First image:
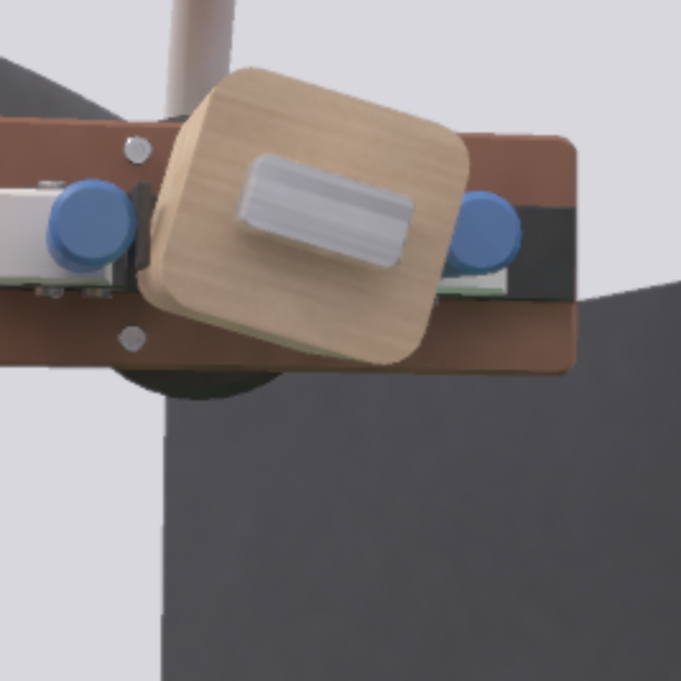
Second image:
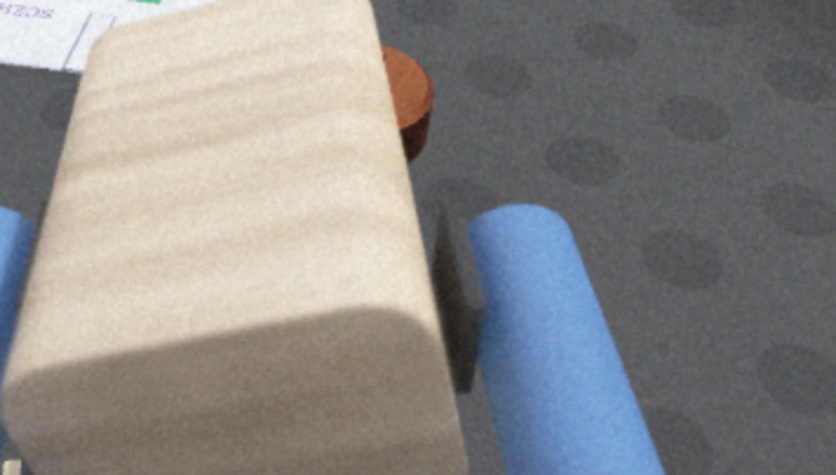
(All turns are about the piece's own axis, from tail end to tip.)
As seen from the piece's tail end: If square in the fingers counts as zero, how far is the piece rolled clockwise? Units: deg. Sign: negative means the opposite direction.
-15.2

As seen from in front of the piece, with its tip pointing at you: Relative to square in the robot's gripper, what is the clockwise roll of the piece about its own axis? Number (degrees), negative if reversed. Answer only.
15.2

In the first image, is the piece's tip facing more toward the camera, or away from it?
Toward
